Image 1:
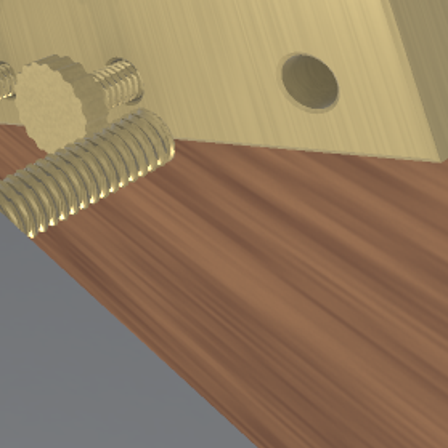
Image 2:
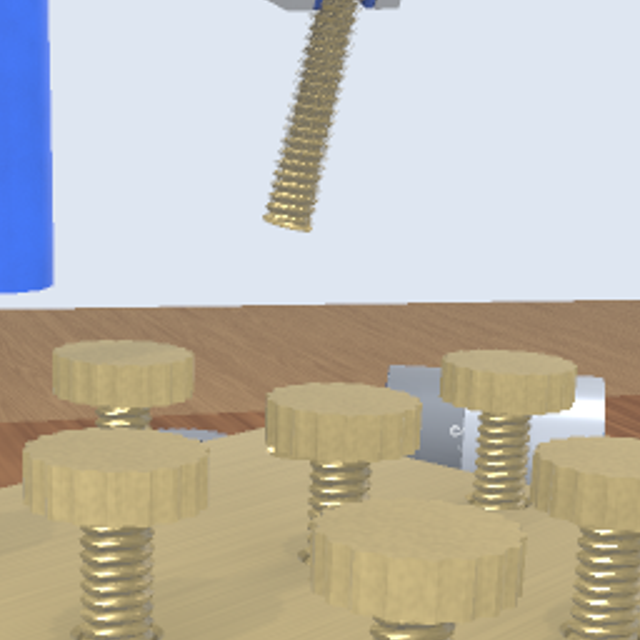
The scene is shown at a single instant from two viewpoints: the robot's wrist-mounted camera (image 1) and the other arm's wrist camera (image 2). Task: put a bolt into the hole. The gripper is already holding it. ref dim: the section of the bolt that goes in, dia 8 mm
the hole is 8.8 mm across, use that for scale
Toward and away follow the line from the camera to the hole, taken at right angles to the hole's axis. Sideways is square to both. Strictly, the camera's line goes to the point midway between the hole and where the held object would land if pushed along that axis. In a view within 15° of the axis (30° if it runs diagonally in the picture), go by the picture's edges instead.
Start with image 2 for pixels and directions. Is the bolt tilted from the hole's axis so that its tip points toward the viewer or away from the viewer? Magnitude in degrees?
1° away
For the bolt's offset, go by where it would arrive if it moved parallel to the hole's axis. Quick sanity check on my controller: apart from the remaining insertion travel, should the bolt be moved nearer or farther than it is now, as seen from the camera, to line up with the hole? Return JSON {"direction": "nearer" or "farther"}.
{"direction": "farther"}
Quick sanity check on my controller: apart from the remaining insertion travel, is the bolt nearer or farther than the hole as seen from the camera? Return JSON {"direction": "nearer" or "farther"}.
{"direction": "nearer"}
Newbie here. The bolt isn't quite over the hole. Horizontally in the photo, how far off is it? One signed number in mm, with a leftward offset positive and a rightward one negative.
+2.7 mm
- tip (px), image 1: (154, 133)
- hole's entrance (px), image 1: (306, 82)
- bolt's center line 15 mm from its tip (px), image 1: (67, 180)
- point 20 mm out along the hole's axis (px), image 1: (226, 121)
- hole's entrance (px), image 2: (296, 452)
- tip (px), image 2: (286, 225)
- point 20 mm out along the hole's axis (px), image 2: (301, 327)
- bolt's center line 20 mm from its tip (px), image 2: (317, 91)
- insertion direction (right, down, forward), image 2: [-0.05, 0.95, 0.32]
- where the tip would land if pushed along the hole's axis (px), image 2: (279, 454)
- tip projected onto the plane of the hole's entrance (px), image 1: (306, 63)
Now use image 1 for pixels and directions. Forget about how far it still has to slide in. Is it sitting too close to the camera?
Yes
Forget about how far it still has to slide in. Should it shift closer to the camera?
No
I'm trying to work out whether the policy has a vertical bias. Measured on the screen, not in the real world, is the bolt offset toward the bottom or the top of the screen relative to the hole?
Top
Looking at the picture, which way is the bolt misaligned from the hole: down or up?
Up
